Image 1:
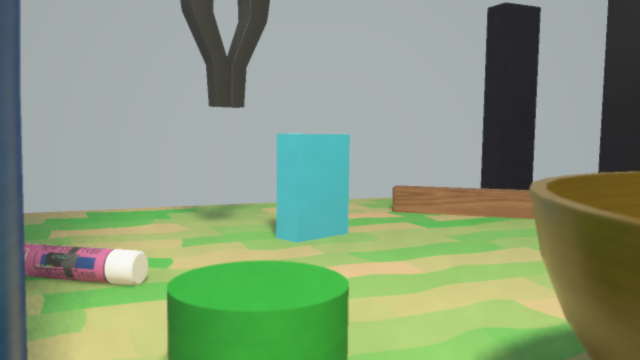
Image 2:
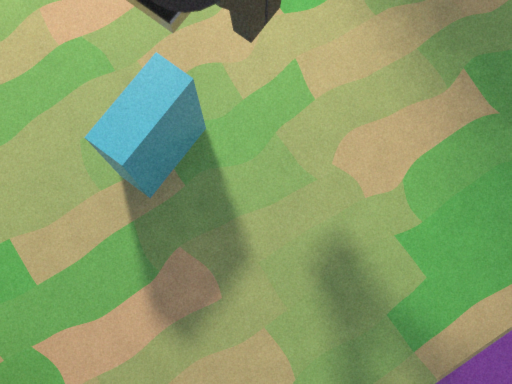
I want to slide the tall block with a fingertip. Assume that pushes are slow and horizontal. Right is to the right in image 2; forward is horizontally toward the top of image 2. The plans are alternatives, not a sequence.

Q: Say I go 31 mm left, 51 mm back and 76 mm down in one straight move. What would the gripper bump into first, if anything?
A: Nothing

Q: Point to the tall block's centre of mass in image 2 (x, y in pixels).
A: [152, 132]

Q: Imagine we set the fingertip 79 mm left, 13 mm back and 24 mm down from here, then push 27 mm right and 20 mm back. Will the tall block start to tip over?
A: Yes

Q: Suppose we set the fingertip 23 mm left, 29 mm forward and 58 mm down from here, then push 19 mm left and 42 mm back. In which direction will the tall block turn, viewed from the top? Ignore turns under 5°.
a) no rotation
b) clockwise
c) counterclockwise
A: a

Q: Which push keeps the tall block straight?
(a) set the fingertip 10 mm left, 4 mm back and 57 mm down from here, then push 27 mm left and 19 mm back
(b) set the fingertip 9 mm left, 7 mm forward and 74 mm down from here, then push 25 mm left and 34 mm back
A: (a)
